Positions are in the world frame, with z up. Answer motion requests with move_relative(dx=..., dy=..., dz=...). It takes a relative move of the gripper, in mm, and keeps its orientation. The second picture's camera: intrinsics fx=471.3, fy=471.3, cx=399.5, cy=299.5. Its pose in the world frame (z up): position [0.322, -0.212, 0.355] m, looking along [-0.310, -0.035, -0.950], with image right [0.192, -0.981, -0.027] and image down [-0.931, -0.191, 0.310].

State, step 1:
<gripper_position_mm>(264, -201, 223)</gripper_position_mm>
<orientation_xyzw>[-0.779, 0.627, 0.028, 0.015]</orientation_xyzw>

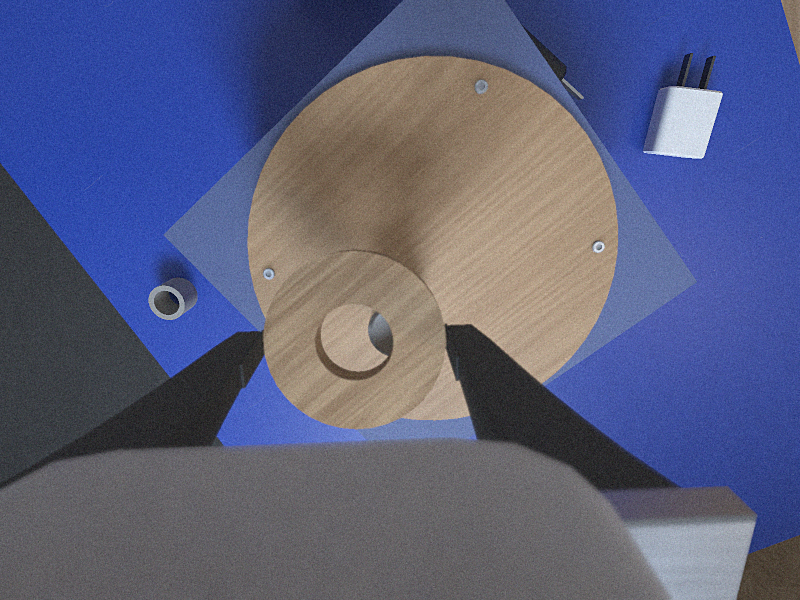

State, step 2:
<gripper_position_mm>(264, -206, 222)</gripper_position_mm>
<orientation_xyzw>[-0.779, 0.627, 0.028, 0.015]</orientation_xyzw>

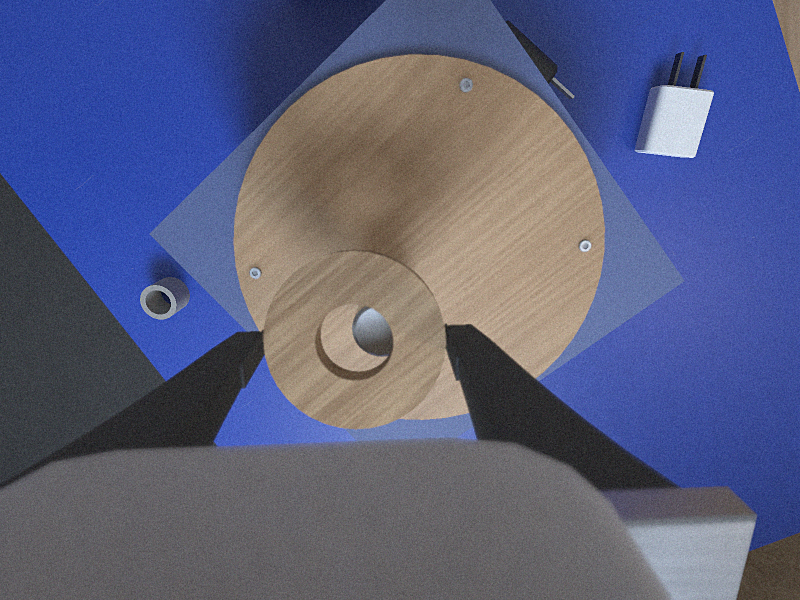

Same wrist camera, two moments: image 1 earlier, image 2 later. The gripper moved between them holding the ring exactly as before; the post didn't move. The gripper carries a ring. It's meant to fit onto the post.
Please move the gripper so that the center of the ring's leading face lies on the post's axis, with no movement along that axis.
move_relative(dx=1, dy=-7, dz=0)

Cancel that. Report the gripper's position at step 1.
(264, -201, 223)

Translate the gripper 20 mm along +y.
move_relative(dx=0, dy=20, dz=0)
